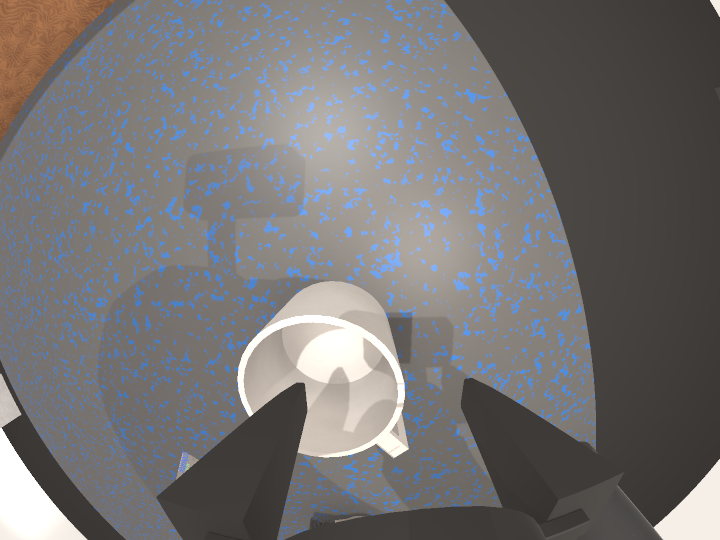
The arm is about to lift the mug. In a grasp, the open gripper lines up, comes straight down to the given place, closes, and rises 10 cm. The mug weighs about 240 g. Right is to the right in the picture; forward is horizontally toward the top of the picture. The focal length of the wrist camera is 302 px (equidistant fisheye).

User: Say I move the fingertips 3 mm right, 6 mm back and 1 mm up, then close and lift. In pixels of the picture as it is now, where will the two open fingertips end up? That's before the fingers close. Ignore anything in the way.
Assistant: [313, 407] and [467, 402]

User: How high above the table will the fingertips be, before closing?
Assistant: 94 mm

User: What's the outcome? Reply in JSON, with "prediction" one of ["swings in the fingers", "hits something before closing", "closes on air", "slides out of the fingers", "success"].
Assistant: {"prediction": "closes on air"}

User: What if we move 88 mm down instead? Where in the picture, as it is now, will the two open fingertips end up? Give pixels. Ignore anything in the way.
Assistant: [326, 334] and [428, 333]

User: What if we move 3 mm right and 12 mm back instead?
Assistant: [313, 415] and [464, 410]

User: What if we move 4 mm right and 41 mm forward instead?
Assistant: [309, 318] and [479, 314]

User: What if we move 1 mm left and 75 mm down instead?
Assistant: [322, 341] and [429, 339]

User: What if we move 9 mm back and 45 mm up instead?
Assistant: [288, 474] and [490, 466]

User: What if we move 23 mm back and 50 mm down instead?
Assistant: [321, 385] and [436, 383]

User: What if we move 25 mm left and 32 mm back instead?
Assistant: [266, 440] and [408, 443]
